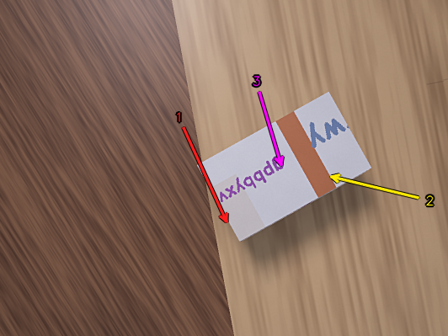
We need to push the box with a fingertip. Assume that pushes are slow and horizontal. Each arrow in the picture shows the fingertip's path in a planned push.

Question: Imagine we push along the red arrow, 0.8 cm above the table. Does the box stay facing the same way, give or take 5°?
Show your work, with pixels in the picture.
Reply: The push goes from (183, 128) to (226, 221).
In the picture, it goes mostly down.
The center of mass is at (283, 170).
The push's line passes left of the center of mass.
Pushing down, left of the center of mass, turns it counterclockwise.
Answer: No.
